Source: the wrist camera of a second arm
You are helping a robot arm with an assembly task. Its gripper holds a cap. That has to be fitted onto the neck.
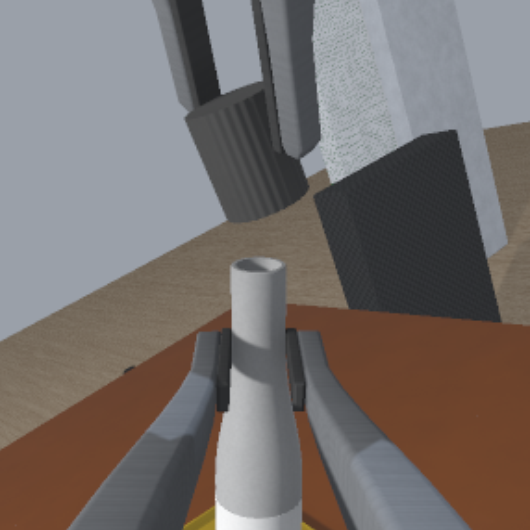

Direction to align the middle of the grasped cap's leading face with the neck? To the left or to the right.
Left
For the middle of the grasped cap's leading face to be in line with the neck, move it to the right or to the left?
Left
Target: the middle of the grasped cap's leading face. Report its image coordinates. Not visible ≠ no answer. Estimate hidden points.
(267, 202)
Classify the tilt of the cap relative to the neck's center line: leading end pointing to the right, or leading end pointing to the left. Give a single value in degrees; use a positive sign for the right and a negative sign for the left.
21
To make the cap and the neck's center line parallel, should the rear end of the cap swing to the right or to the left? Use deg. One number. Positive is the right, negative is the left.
21
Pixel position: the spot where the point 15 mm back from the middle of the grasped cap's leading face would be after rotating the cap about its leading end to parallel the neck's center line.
(268, 112)
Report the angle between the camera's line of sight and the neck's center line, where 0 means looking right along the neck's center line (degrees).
73 deg
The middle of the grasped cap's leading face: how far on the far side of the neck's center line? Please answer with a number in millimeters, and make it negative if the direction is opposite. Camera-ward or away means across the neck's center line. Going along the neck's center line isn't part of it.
-1.4
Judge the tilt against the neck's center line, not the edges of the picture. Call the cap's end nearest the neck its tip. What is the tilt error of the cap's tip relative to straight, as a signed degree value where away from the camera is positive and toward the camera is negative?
+5°
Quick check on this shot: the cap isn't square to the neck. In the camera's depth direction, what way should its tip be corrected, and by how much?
Toward the camera, 5°
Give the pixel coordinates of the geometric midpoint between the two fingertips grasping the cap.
(247, 129)
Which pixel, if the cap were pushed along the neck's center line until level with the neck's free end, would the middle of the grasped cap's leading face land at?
(267, 266)
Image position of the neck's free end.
(258, 264)
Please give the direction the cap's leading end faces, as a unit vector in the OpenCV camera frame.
[0.37, 0.82, 0.44]
